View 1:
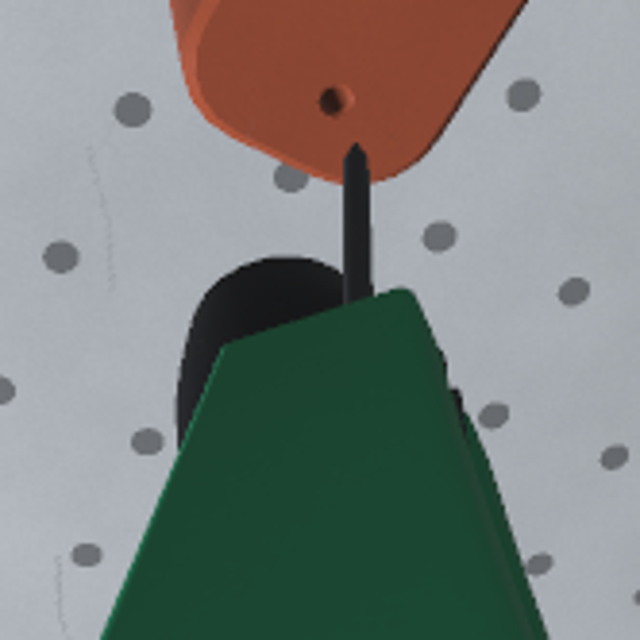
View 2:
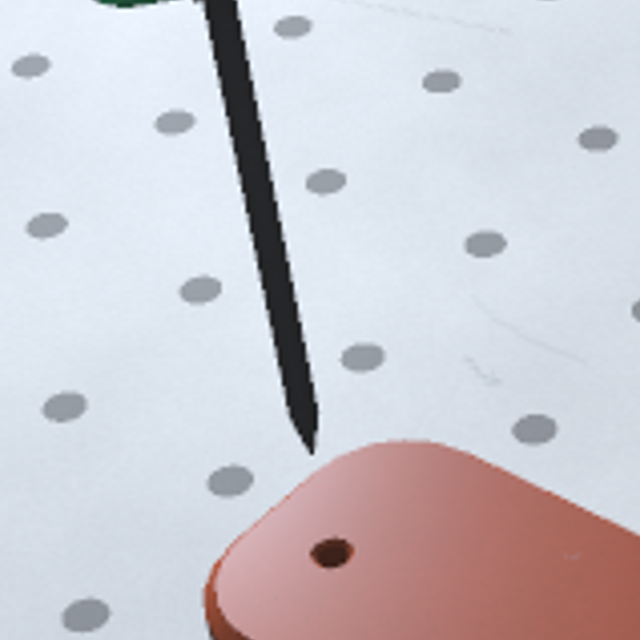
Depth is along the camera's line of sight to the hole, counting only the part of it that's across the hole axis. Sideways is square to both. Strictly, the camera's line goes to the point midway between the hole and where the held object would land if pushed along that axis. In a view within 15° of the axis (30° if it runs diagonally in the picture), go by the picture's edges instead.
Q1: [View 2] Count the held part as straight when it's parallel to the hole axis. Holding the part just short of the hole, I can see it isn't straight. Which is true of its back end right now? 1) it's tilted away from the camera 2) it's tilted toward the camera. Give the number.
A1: 1

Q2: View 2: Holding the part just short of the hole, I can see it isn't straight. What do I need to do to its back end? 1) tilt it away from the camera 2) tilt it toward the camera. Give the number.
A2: 2
